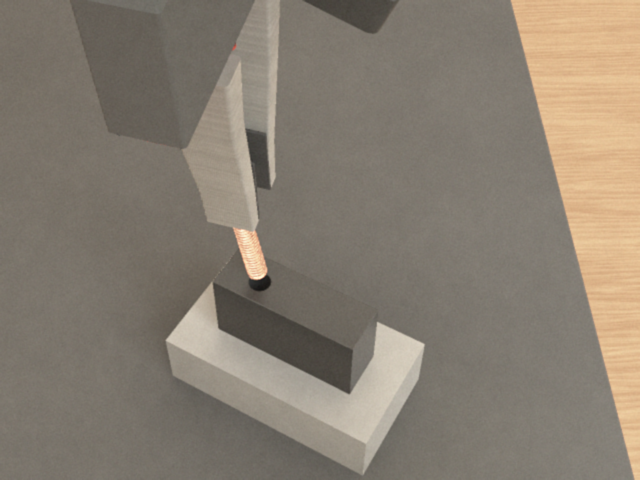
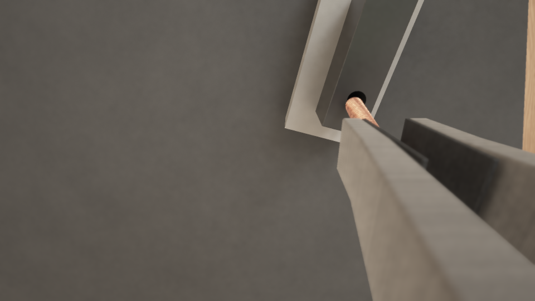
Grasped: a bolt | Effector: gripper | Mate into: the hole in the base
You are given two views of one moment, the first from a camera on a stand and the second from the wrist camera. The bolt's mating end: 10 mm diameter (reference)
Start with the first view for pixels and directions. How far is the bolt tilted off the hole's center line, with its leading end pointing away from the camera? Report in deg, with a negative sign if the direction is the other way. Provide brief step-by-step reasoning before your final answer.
Leading end at (257, 272)
20 mm back along its center line: (249, 246)
If it were straight, that would be at (256, 247)
The difference has a component of 2.4 px away from the camera
At about 1.63 px/mm, that's 2.4 / 1.63 = 1.5 mm
Its tail end leans asin(1.5 / 20) = 4° that way, so its leading end points towards the camera
So: -4

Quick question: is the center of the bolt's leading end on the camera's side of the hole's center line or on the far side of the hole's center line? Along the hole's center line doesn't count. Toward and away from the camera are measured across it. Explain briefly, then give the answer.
The first view: leading end at (257, 272), hole at (259, 282)
The second view: leading end at (353, 104), hole at (356, 100)
Let g be the gap along the axis, d the offset away from the first view's camera, and s the offset to the right in the first view
s ≈ -0.8 mm
In the first view it looks 4.9 mm out along the axis: 0.59 g + 0.81 d = 4.9
In the second view it looks 0.3 mm out along the axis: 0.31 g - 0.57 d - 0.76 s = 0.3
Solving: g = 4.3 mm, d = 2.9 mm
So: far side

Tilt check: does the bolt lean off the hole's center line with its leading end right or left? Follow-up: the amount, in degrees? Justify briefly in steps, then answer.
Leading end at (257, 272)
20 mm back along its center line: (249, 246)
If it were straight, that would be at (256, 247)
The difference has a component of 6.4 px left
At about 2.08 px/mm, that's 6.4 / 2.08 = 3.1 mm
Its tail end leans asin(3.1 / 20) = 9° that way, so its leading end points right
So: 9 deg right

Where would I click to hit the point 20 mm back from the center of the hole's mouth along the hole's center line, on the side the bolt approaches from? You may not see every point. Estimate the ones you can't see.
(258, 257)

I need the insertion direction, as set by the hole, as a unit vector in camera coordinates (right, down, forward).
[-0.01, 0.62, 0.78]

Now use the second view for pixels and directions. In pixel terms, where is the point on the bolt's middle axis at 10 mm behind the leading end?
(357, 111)

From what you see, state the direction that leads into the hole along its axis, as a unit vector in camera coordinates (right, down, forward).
[0.08, -0.37, 0.92]

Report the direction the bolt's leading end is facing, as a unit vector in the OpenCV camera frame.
[0.10, -0.52, 0.85]

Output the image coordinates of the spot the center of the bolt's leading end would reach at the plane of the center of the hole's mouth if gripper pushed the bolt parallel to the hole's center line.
(352, 103)

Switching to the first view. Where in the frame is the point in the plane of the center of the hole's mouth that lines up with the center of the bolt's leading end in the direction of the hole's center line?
(257, 277)

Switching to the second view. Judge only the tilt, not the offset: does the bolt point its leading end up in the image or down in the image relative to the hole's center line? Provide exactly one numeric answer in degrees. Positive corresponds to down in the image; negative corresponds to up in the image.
-10

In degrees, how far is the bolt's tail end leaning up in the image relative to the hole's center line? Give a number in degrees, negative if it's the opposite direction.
-10

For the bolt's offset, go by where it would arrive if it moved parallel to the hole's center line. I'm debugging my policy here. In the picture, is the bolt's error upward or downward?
Downward
